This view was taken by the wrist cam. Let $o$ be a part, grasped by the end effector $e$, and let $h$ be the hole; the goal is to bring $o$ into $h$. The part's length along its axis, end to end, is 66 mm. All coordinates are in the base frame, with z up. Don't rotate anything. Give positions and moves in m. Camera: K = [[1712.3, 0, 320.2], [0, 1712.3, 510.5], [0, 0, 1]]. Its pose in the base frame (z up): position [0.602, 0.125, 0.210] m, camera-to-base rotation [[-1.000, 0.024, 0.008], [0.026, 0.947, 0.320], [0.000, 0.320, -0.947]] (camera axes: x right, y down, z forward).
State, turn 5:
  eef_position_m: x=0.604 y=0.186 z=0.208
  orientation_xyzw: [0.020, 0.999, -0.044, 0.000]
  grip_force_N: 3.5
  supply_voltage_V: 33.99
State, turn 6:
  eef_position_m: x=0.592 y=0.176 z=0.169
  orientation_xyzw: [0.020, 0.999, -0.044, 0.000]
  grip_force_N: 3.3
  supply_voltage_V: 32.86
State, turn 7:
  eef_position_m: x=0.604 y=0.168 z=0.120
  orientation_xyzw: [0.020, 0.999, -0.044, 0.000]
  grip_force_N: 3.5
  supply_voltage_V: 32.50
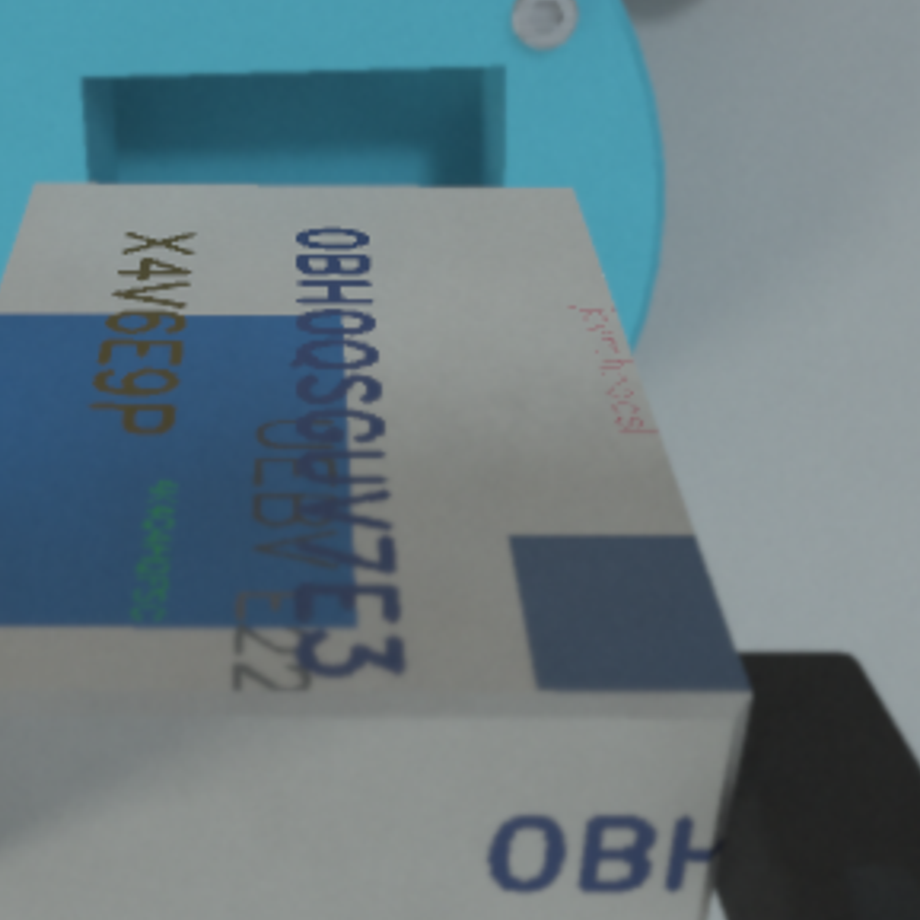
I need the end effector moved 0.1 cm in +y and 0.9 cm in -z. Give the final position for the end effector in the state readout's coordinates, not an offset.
x=0.604 y=0.169 z=0.111
